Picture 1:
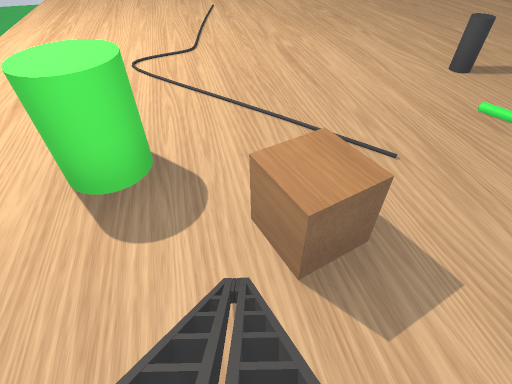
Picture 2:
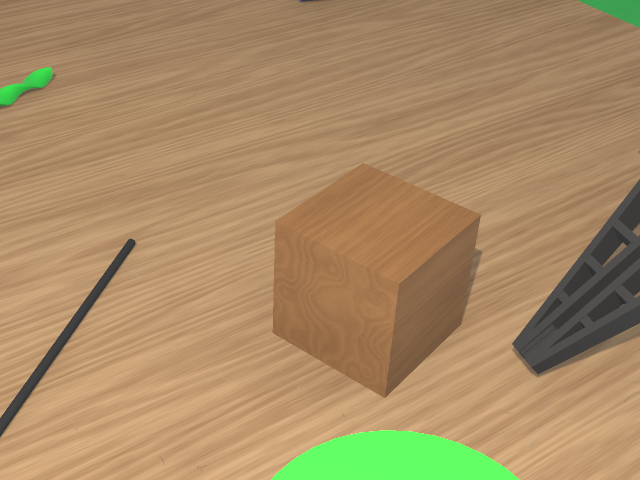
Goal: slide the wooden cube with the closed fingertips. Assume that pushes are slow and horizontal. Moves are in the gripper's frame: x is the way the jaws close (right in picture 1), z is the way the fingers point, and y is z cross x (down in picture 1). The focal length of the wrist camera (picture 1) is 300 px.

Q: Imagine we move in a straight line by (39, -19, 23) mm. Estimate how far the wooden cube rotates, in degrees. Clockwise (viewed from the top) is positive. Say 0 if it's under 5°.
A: -17

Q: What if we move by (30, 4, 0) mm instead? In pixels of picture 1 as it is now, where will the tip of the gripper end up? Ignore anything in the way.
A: (296, 289)

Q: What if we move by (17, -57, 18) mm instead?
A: (267, 170)

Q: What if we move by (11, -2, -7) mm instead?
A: (258, 284)
